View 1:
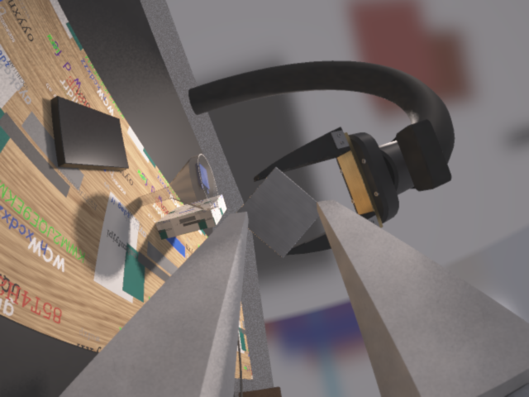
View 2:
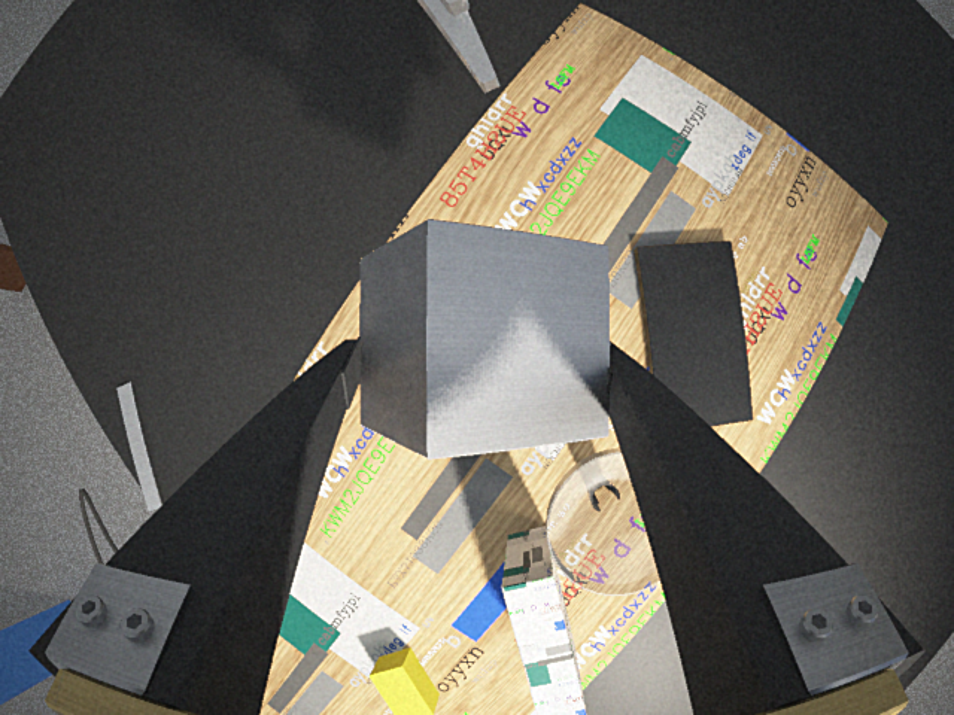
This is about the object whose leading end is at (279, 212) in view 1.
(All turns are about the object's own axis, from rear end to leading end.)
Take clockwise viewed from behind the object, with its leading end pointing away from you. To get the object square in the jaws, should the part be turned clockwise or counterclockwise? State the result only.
Counterclockwise
